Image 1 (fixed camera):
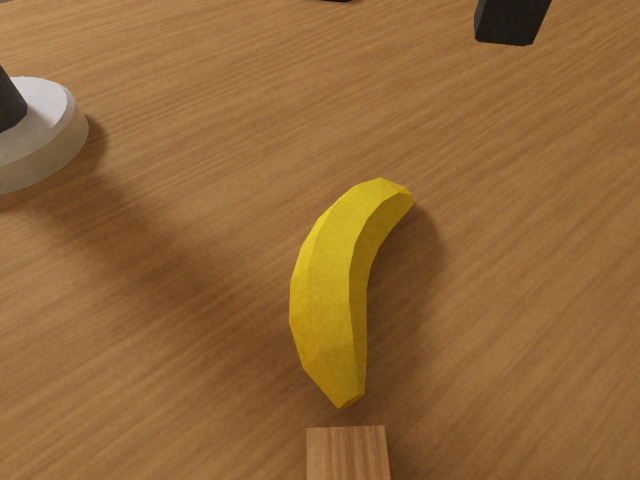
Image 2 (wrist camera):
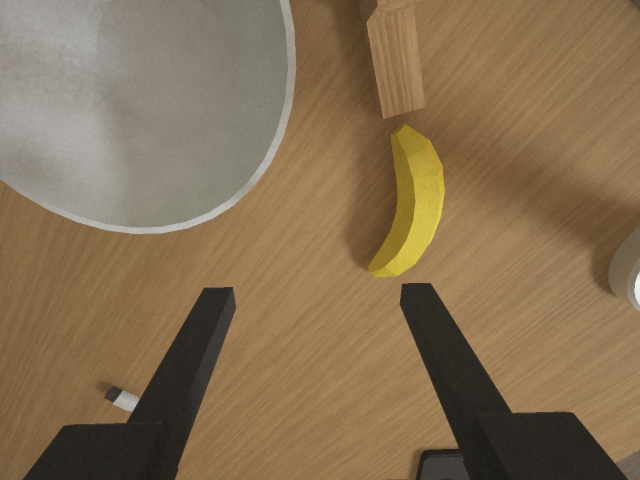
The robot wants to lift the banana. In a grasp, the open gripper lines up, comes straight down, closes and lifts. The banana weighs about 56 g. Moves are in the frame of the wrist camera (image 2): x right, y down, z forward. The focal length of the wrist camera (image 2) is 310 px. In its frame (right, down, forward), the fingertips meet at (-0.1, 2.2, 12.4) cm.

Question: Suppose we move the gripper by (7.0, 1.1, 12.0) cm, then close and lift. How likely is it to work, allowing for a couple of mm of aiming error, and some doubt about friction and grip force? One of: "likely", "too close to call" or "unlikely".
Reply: unlikely

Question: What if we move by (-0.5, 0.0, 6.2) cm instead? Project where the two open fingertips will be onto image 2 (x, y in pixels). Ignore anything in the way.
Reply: (254, 277) and (364, 274)

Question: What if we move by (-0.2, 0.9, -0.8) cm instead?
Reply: (223, 323) and (399, 319)

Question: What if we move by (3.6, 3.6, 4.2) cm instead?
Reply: (323, 349) and (446, 346)

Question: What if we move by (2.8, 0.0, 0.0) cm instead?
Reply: (305, 296) and (469, 292)
